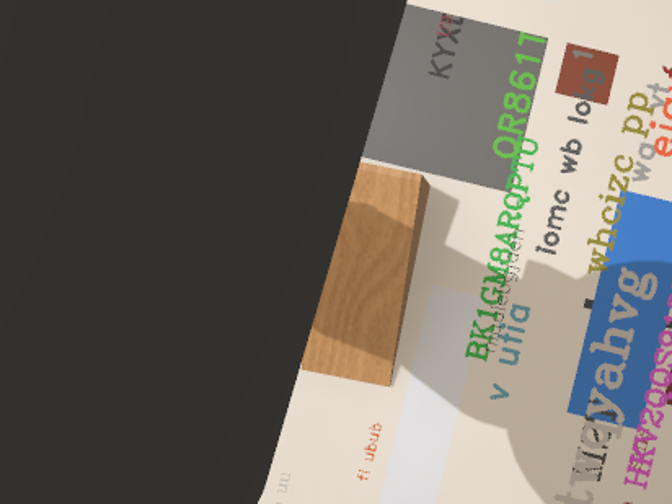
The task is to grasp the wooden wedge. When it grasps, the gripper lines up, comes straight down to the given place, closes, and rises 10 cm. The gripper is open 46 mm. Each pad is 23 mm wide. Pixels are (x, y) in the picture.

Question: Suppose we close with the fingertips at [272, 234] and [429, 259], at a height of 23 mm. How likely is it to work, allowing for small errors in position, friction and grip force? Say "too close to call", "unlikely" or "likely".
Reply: likely
